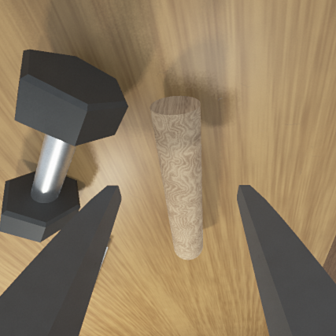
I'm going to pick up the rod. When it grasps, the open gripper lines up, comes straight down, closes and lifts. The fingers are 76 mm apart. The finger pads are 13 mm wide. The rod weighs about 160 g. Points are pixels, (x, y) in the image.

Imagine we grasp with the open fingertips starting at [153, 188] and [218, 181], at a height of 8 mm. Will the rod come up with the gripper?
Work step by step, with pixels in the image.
Way in: clear.
The fingers overlap it by 33 mm from their tips.
Width at the pads: 41 mm
Once gripped, the pads press on it about 5° from head-on.
Weight: about 160 g
Center of mass: [183, 193], 1 mm horizontally from the middle of where it's gripped
The pads can hold that.
Answer: Yes
